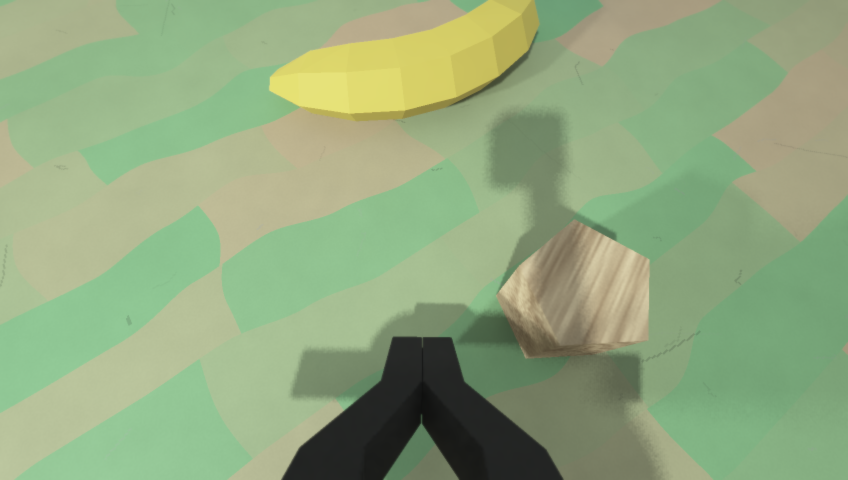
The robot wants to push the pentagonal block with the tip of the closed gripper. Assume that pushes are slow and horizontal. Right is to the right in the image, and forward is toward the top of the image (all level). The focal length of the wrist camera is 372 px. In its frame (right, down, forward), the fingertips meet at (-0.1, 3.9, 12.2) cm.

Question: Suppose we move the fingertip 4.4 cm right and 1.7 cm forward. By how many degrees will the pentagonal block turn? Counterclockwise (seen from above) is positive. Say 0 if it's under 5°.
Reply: 0
